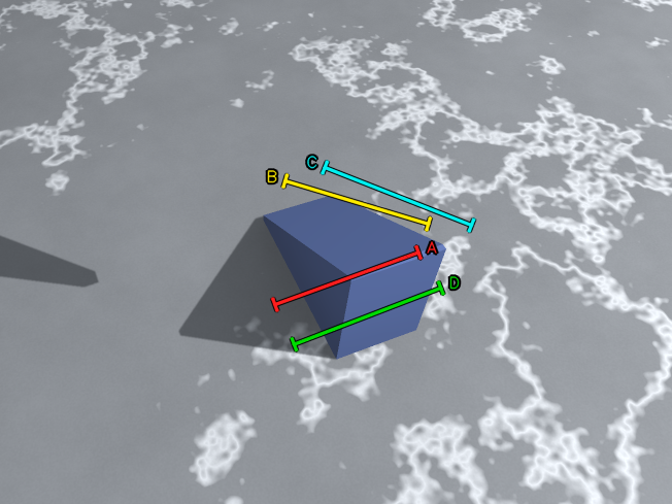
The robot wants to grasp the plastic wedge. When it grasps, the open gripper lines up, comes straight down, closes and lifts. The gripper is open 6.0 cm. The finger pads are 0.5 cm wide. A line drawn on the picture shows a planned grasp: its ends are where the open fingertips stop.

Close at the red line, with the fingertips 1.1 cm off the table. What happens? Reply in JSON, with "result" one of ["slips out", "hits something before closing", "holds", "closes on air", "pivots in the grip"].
{"result": "holds"}
